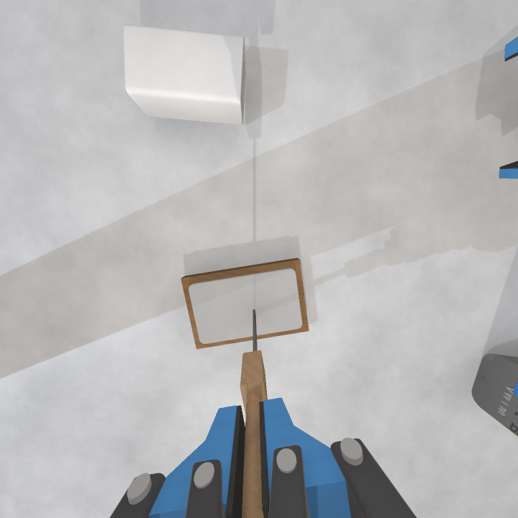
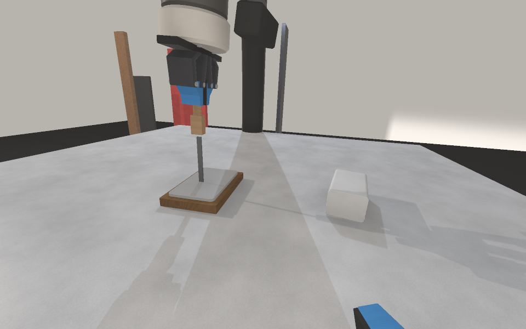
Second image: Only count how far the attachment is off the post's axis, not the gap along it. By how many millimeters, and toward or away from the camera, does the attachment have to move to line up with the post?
1.3 mm toward the camera.
